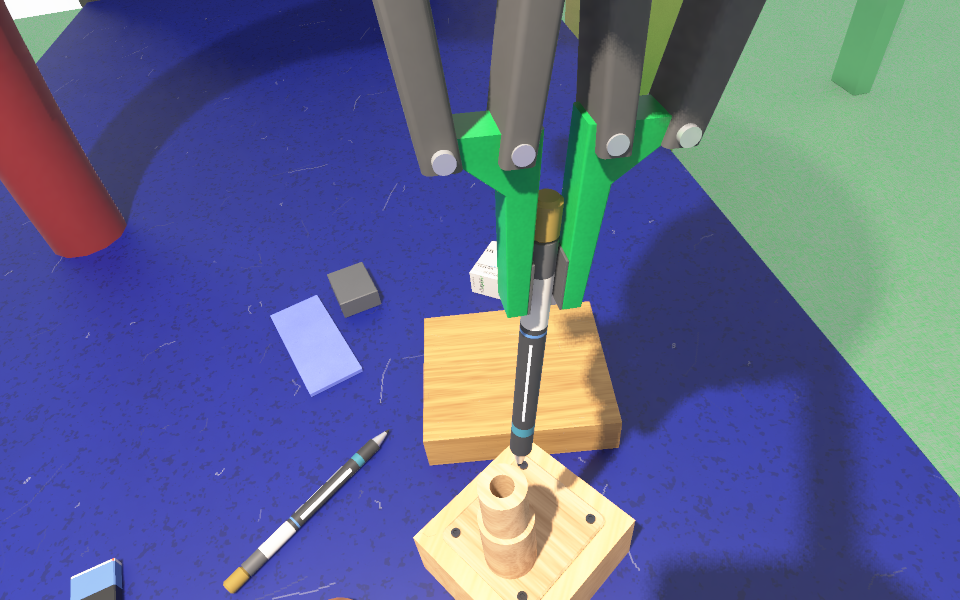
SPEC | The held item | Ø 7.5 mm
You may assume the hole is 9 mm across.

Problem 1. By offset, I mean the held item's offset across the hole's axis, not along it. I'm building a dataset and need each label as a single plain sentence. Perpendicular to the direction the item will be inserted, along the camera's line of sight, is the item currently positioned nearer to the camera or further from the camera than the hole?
It is positioned further from the camera.

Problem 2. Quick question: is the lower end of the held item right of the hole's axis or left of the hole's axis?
right

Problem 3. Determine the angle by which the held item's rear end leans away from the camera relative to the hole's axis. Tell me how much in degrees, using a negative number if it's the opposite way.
1

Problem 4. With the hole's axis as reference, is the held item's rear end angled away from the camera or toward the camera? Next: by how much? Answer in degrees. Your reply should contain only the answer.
1° away

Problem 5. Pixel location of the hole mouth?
[502, 486]

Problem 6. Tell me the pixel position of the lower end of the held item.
[518, 465]

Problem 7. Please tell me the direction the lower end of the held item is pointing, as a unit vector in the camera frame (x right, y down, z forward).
[0.00, 0.72, 0.69]

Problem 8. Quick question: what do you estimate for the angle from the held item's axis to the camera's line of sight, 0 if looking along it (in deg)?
32

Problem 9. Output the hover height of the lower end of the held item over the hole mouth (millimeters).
9.5

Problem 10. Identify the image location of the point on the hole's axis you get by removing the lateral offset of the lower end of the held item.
[500, 472]

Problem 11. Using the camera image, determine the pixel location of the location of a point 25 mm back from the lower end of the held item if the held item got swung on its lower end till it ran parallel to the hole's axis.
[515, 425]

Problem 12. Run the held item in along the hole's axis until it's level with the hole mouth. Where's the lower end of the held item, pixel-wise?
[520, 479]
